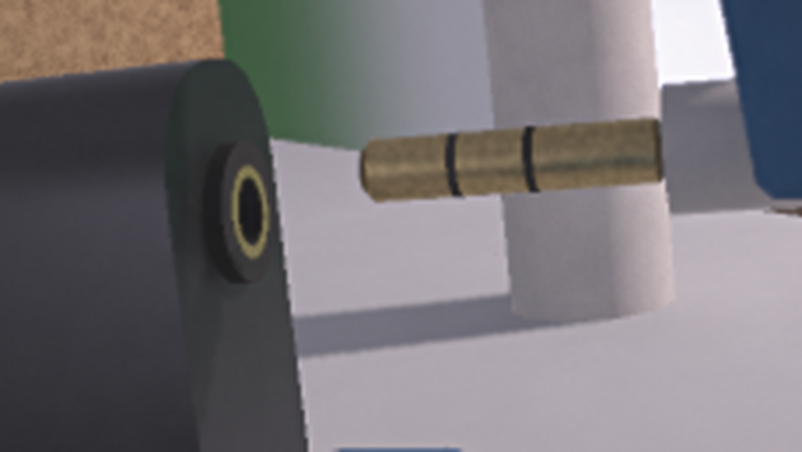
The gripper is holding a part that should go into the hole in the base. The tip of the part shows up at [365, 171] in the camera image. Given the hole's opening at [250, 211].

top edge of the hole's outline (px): [247, 177]
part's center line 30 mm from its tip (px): [667, 149]
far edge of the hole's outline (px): [262, 210]
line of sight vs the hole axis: 68°
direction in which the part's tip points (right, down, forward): [-0.96, 0.07, 0.27]
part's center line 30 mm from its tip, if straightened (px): [667, 149]
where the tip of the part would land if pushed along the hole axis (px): [250, 180]

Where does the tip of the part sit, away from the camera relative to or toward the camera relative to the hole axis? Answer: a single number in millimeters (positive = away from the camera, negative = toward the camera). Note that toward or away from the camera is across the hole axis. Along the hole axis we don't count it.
+1

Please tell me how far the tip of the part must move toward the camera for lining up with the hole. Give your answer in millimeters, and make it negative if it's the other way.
+1
